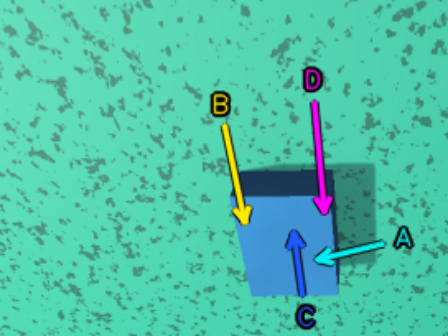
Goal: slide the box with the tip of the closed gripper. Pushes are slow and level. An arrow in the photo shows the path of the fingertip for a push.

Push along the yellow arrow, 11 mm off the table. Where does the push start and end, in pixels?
From (224, 126) to (244, 222)

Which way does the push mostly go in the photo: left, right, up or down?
down

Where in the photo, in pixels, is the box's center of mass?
(290, 235)

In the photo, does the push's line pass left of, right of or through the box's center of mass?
Left of it

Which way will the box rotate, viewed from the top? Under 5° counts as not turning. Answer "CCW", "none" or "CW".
CCW
